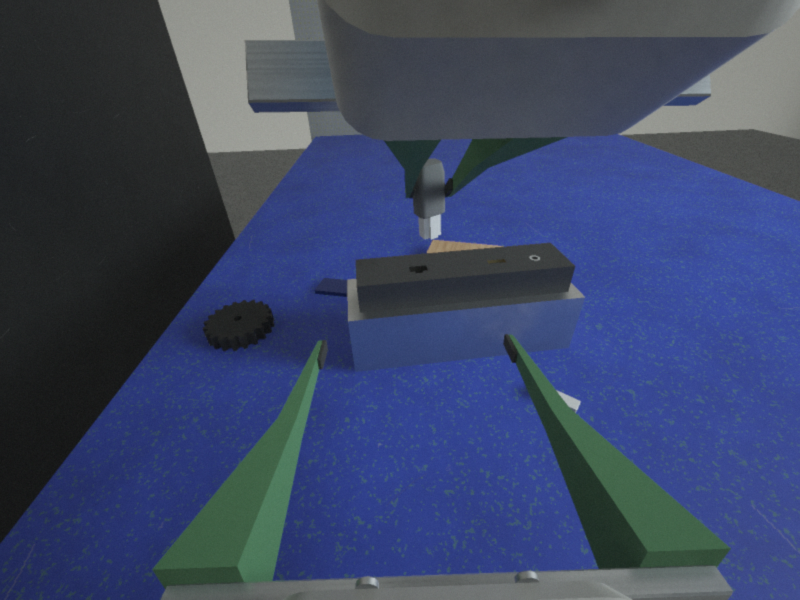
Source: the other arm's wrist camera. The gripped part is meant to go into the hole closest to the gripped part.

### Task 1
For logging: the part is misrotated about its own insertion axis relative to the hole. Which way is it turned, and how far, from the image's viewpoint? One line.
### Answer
counterclockwise 20 degrees

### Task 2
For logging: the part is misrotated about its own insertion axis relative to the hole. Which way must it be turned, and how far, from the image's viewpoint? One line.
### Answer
clockwise 20 degrees

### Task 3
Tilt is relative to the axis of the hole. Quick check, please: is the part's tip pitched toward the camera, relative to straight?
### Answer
No

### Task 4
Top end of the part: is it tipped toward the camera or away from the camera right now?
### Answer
toward

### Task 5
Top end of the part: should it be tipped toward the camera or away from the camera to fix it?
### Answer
away

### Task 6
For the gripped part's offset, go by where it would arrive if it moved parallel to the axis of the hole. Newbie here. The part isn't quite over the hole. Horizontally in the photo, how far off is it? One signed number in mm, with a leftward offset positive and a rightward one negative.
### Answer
-7 mm

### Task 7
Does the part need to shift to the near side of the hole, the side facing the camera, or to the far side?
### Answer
near

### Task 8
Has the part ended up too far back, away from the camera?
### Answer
Yes

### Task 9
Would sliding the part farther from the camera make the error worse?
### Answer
Yes

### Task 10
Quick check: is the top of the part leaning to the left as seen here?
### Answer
Yes.
